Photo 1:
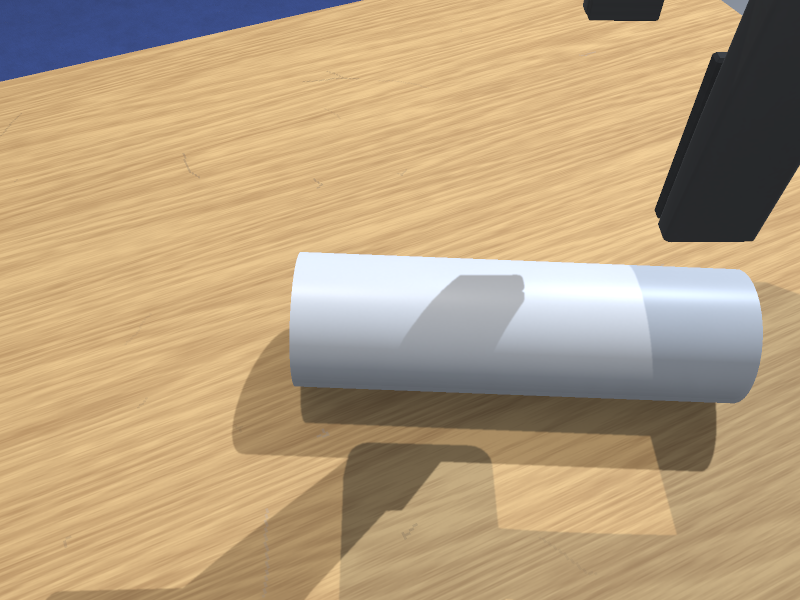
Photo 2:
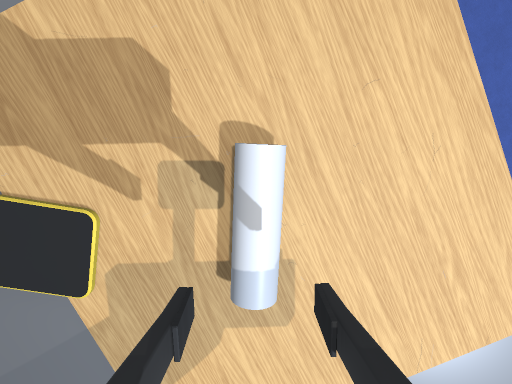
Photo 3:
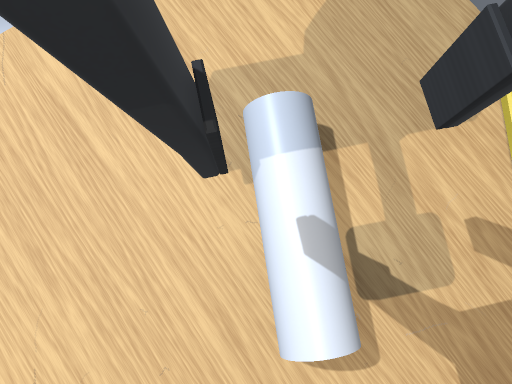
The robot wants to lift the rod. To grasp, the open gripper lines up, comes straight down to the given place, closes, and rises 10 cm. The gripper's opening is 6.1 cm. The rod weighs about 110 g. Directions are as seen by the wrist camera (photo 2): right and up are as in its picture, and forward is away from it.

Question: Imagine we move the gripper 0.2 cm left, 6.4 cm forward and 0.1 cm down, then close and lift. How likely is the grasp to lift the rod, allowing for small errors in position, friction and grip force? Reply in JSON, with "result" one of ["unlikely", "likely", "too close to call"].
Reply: {"result": "unlikely"}

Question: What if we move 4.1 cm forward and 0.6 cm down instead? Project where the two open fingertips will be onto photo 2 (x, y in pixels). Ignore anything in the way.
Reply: (207, 286) and (301, 284)
